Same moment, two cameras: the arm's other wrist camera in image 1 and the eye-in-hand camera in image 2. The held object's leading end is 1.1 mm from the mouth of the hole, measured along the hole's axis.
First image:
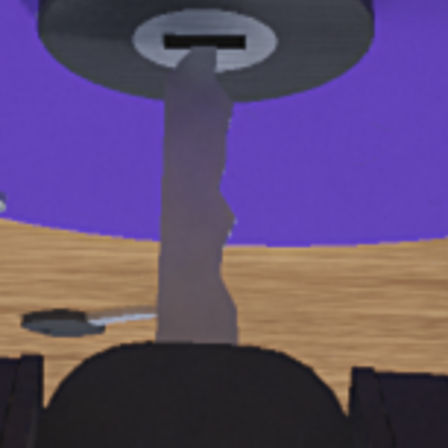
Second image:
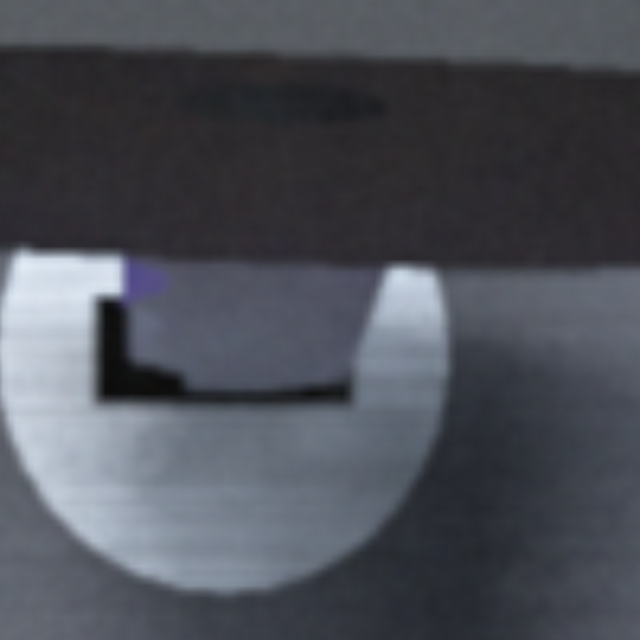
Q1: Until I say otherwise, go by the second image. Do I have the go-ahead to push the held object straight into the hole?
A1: Not yet. Turn the held object 2° counterclockwise, as seen from its rear end. Then guide it straight in.
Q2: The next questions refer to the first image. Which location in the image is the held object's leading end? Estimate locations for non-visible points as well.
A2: (204, 52)
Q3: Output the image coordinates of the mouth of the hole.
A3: (204, 41)
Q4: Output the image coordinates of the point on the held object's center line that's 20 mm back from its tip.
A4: (199, 275)
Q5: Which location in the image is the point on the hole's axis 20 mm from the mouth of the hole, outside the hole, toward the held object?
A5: (199, 263)
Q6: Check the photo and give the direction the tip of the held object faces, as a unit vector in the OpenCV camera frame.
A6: [0.04, -0.90, 0.43]
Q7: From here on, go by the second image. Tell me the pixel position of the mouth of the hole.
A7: (222, 349)
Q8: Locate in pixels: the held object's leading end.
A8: (223, 345)
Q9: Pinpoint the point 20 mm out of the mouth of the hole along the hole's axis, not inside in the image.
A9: (243, 234)
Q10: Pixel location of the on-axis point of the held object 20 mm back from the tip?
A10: (244, 228)
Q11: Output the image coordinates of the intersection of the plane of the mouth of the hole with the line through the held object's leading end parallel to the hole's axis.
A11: (222, 350)
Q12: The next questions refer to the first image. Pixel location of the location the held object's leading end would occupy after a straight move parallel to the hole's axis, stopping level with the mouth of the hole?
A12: (204, 41)
